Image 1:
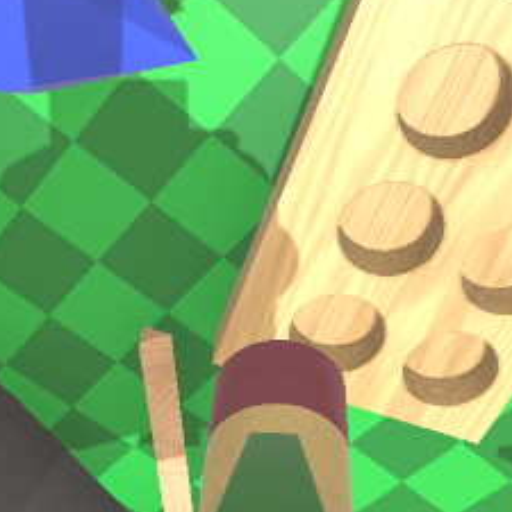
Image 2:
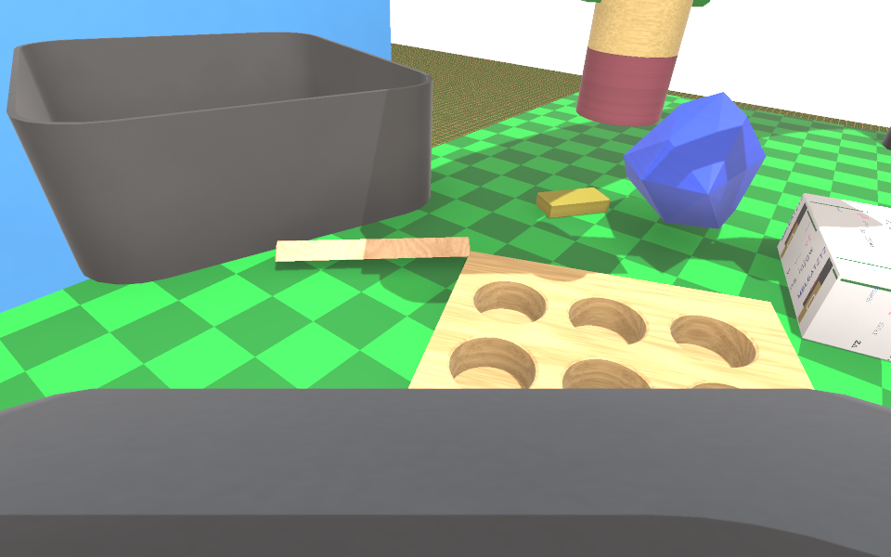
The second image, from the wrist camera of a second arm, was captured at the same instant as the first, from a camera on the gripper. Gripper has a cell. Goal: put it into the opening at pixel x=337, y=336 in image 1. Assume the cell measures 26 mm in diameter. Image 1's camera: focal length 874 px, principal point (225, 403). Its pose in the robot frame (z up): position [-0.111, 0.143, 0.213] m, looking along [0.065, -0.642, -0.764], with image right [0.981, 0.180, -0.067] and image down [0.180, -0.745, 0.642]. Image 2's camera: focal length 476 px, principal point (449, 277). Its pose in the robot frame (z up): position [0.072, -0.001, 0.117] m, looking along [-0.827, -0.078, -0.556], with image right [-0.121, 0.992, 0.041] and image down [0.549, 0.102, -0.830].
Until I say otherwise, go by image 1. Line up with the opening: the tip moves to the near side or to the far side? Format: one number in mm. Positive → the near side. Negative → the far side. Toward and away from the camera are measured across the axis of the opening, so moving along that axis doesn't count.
-31.4
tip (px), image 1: (279, 391)
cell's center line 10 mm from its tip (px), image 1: (278, 424)
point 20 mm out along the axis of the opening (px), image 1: (339, 382)
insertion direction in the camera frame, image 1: [0.07, -0.64, 0.76]
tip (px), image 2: (616, 115)
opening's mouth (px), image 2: (509, 299)
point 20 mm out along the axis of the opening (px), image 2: (516, 252)
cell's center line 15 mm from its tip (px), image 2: (628, 65)
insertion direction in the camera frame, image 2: [-0.04, 0.83, 0.56]
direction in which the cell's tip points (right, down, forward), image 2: [-0.04, 0.83, 0.55]
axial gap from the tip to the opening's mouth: 62.0 mm
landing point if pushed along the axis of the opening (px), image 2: (579, 275)
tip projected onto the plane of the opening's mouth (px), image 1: (284, 237)

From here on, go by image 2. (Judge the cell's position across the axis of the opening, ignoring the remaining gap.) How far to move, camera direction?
24.6 mm toward the camera.

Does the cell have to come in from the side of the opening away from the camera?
Yes
